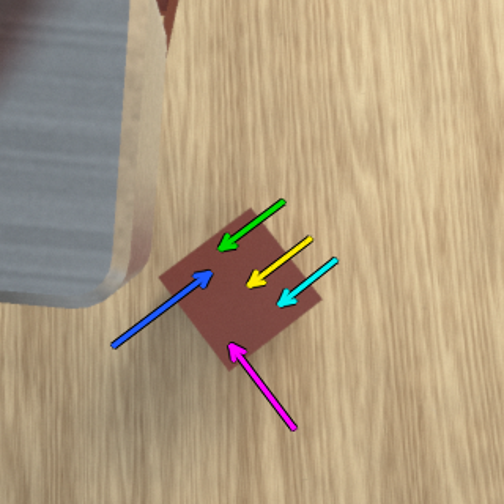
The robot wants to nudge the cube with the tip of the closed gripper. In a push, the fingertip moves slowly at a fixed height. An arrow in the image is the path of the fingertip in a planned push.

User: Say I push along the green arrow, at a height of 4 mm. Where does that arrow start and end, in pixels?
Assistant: From (282, 202) to (221, 248)

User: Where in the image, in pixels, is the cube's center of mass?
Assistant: (238, 292)

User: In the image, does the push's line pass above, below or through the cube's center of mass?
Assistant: Above it

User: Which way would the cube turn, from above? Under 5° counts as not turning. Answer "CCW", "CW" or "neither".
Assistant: CCW
